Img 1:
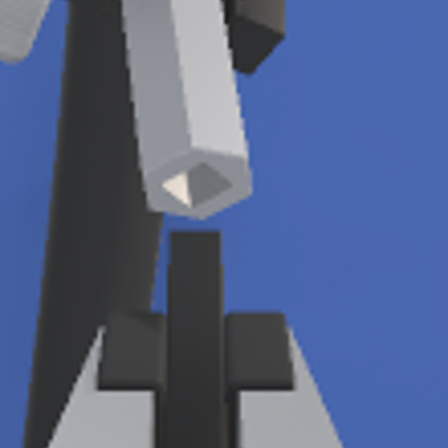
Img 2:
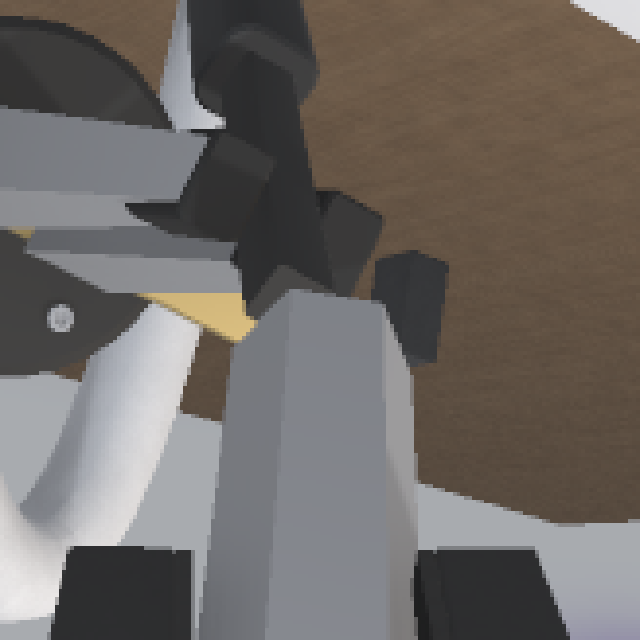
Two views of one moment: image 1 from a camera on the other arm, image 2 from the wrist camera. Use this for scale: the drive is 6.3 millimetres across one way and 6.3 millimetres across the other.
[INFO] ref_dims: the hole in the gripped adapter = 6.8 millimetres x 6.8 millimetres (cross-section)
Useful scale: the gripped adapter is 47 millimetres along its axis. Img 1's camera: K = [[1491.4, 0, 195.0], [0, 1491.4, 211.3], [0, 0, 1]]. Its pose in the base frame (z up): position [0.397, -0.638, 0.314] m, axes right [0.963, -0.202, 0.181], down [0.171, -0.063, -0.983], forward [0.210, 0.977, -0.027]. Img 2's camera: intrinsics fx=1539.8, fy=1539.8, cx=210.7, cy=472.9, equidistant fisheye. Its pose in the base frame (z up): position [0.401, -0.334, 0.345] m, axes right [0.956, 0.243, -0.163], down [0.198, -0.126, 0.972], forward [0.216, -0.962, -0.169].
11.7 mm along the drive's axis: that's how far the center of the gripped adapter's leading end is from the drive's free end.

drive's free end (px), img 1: (195, 245)
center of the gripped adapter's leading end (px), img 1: (198, 185)
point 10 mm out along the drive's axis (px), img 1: (195, 181)
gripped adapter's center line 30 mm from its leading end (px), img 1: (172, 13)
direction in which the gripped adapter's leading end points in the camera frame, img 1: [0.11, 0.80, -0.59]
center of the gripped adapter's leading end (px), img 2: (322, 359)
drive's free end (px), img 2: (290, 303)
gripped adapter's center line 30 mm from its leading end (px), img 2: (312, 603)
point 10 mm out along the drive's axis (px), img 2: (299, 368)
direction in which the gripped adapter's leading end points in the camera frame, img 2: [0.08, -0.62, 0.78]
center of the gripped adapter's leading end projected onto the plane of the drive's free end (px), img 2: (309, 284)
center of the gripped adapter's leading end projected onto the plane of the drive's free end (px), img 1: (198, 259)

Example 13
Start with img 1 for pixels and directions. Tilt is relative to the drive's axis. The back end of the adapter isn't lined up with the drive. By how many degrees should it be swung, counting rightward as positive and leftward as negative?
+7°

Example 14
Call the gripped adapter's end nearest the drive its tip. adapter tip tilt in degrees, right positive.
7

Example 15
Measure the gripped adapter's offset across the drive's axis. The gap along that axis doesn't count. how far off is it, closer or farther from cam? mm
farther, 3 mm

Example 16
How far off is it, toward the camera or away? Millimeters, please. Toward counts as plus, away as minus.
-3 mm

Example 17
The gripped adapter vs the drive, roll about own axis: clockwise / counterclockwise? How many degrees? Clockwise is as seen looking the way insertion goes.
clockwise, 36°

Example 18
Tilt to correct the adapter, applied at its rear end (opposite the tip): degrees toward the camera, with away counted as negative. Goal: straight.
-3°

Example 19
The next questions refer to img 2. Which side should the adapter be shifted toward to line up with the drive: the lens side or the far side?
the far side

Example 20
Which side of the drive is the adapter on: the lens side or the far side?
the lens side
